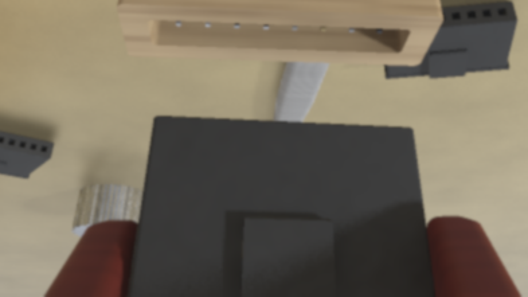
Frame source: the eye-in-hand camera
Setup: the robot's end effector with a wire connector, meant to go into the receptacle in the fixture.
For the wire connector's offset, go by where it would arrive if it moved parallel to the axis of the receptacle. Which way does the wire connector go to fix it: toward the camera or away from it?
Toward the camera, 8 mm.
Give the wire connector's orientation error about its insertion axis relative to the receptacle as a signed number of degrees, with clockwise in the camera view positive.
3°
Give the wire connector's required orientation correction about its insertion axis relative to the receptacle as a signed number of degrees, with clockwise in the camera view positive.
-3°
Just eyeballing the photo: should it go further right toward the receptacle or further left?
It should go further left.
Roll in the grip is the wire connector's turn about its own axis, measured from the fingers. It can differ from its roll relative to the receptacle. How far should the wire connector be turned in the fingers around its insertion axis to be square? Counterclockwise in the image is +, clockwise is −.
9°
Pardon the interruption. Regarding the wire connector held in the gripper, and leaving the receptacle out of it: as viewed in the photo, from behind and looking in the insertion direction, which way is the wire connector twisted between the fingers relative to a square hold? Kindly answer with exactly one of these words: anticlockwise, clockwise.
clockwise
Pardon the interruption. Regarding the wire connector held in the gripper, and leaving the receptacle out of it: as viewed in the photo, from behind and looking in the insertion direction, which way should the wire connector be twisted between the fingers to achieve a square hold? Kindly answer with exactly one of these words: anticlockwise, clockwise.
anticlockwise
